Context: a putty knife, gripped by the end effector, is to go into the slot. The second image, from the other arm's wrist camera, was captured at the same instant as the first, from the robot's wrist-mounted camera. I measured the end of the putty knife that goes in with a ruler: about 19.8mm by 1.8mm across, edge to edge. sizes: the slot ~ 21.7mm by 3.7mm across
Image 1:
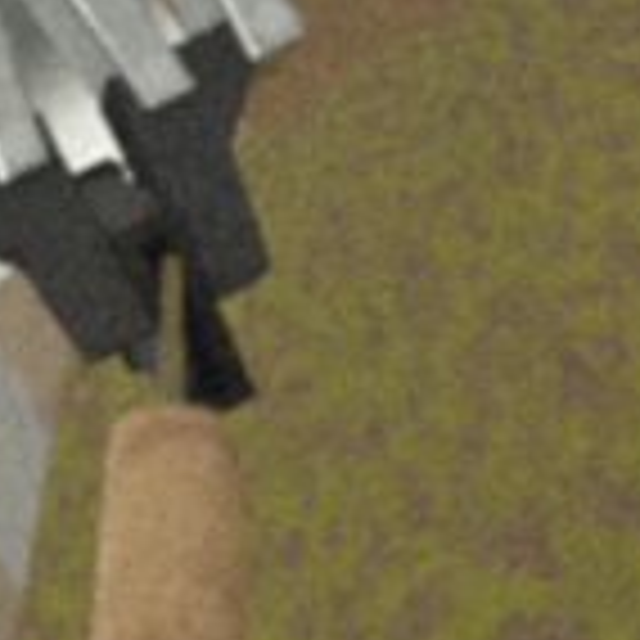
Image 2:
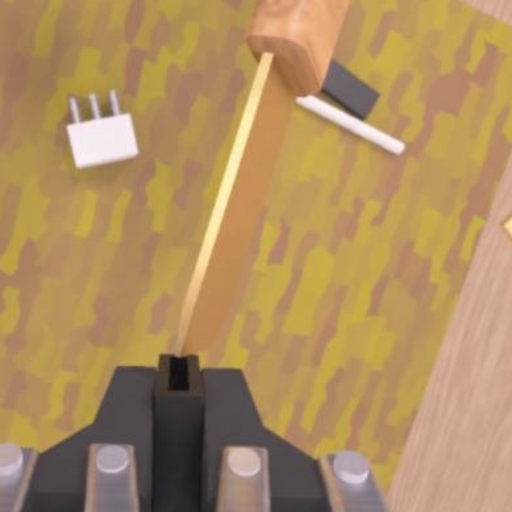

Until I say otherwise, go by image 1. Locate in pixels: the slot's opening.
[186, 317]
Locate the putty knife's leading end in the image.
[168, 322]
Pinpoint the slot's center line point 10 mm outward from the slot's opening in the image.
[209, 335]
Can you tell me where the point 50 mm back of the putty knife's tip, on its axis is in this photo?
[168, 505]
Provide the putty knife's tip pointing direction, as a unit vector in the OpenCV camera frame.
[0.00, -0.40, 0.92]
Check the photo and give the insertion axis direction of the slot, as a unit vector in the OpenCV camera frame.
[-0.25, -0.28, 0.93]
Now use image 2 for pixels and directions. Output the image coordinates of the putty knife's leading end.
[194, 351]
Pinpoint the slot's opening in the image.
[178, 372]
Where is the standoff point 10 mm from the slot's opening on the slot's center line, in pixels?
[179, 320]
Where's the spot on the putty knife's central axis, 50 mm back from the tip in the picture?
[276, 92]
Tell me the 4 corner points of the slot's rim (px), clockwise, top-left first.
[170, 356], [187, 357], [189, 391], [167, 390]
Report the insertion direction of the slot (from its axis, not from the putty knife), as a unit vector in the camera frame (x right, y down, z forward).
[-0.02, 1.00, 0.07]
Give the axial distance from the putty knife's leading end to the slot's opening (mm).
4.5 mm
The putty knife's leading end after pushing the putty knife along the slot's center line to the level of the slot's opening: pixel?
[194, 375]
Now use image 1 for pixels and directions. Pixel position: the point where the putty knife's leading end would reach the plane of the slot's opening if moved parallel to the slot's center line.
[159, 315]
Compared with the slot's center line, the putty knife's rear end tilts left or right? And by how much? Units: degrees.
Left, 14 degrees
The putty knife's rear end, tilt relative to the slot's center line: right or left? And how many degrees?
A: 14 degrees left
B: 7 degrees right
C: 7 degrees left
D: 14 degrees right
A
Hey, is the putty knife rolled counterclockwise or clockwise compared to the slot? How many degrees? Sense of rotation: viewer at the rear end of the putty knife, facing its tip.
Clockwise, 25 degrees
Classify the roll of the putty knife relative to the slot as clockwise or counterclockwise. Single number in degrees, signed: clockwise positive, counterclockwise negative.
25
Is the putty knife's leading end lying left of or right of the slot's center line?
Left
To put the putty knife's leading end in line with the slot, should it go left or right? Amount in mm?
Right, 3.4 mm
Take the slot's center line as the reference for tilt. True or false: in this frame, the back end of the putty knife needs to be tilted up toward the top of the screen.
True
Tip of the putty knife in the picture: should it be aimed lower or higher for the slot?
lower
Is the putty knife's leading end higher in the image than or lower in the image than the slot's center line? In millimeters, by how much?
Higher, 0.5 mm
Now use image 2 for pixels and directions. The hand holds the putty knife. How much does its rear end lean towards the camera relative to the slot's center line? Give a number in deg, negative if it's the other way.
-1
